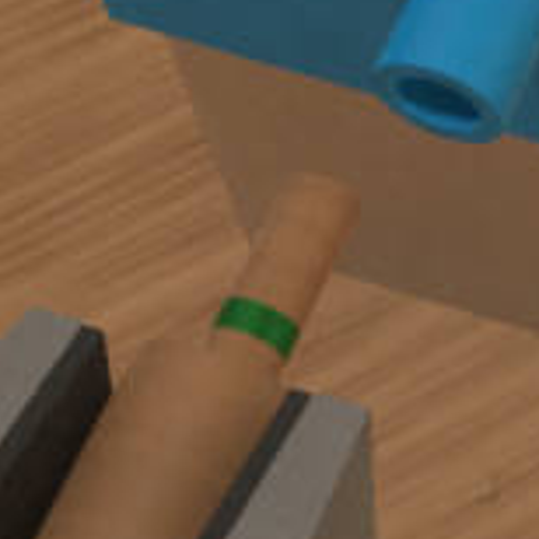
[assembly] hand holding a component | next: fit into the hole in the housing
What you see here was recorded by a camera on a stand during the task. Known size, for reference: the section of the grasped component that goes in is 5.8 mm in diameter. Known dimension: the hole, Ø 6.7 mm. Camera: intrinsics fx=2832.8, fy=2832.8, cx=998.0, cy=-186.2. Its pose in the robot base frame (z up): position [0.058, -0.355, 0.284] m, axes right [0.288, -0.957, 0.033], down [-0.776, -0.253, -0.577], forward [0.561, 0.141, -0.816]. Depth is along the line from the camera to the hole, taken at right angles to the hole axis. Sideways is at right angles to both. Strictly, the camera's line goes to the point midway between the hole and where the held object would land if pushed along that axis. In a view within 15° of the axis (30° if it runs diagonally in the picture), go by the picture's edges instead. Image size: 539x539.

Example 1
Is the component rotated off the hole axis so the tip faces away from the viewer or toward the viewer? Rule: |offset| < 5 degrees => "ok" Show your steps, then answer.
Tip at [325, 192]
20 mm back along its center line: [200, 440]
If it were straight, that would be at [202, 440]
The difference has a component of 0.4 px away from the viewer
At about 4.43 px/mm, that's 0.4 / 4.43 = 0.1 mm
Its tail end leans asin(0.1 / 20) = 0° that way
So: ok

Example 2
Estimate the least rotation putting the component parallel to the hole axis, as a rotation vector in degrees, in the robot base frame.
[0, 0, 0]

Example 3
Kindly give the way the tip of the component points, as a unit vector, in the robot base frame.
[1.00, -0.01, 0.00]

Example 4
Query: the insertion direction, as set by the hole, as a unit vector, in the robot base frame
[1.00, 0.00, 0.00]

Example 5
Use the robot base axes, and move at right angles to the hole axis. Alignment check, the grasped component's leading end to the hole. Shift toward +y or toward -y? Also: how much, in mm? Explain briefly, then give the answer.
Move to the right ≈ 4.5 mm, along [0.00, -0.94, -0.34]
Move away from the viewer ≈ -2.0 mm, along [0.00, 0.34, -0.94]
y: 4.5 × -0.94 + -2.0 × 0.34 = -4.9 mm
So: -y, 4.9 mm

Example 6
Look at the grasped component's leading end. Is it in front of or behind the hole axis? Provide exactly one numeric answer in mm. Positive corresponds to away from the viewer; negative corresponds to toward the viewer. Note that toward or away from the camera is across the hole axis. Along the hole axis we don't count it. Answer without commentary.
2.0

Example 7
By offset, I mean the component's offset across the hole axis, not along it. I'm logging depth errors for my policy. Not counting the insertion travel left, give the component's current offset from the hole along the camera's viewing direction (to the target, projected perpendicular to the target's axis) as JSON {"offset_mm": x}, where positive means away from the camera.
{"offset_mm": 2.0}

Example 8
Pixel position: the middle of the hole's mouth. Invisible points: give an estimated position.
[437, 104]

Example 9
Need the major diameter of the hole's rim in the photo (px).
90 px

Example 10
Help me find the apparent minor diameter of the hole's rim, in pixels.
37 px

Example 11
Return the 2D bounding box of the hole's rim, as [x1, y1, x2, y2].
[395, 78, 479, 128]

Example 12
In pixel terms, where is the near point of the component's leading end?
[332, 178]

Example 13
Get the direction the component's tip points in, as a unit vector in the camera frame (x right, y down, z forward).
[0.30, -0.78, 0.56]

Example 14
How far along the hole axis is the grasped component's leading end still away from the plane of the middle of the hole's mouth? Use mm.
9.0 mm

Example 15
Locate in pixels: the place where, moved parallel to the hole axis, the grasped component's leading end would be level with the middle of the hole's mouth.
[376, 89]
